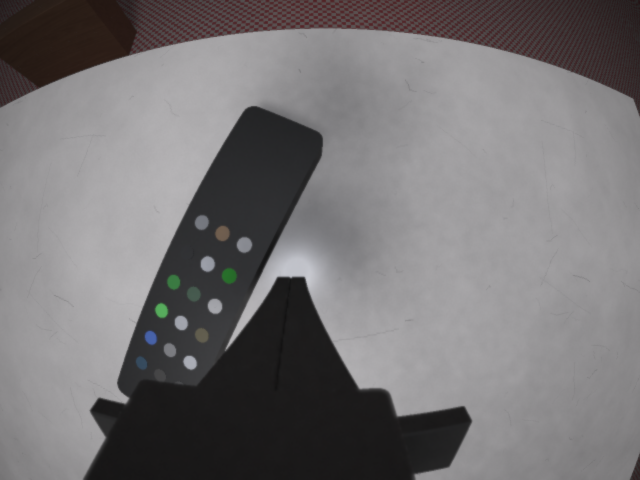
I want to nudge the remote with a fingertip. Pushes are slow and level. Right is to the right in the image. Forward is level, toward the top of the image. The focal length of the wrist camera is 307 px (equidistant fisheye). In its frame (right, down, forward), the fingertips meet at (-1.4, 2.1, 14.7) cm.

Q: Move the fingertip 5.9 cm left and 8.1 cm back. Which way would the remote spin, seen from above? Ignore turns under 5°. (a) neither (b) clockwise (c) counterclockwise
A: a
